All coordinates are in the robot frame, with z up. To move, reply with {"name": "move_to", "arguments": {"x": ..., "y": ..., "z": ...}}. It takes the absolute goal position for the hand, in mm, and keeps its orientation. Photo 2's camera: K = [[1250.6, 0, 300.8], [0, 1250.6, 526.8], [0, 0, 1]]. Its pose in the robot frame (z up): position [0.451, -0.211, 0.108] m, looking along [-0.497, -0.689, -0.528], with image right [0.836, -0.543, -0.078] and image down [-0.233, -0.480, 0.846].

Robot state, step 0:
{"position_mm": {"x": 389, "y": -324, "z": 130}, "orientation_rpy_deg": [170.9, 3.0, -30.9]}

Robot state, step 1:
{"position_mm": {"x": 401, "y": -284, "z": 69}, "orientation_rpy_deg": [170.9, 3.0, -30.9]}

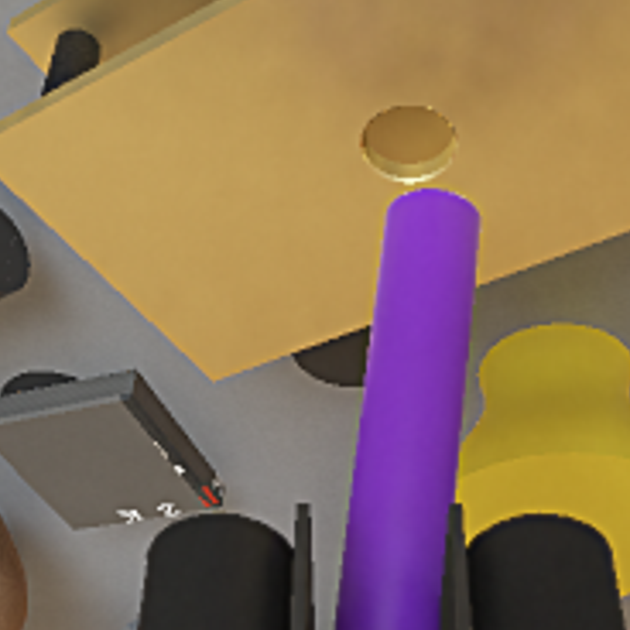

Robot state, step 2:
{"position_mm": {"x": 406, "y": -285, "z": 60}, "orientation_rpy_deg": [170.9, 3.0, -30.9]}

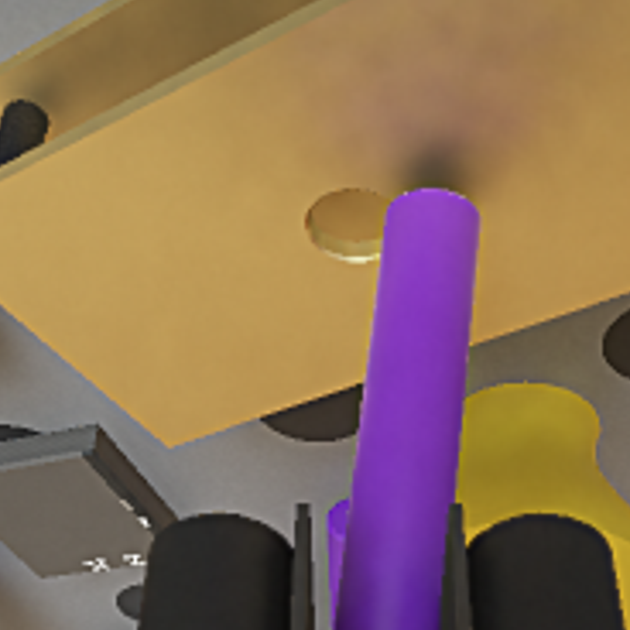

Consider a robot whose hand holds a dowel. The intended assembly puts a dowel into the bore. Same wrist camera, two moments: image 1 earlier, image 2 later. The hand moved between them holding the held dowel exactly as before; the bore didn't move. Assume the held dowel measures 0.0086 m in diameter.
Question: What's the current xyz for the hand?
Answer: {"x": 406, "y": -285, "z": 60}
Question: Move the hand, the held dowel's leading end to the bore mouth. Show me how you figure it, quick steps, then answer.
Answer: Now at {"x": 406, "y": -285, "z": 60}
Move by {"x": -8, "y": 0, "z": -2}
x: 406 - 8 = 398
y: -285 + 0 = -285
z: 60 - 2 = 58
Answer: {"name": "move_to", "arguments": {"x": 398, "y": -285, "z": 58}}
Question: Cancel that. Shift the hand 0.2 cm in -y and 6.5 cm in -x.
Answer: {"name": "move_to", "arguments": {"x": 341, "y": -287, "z": 60}}
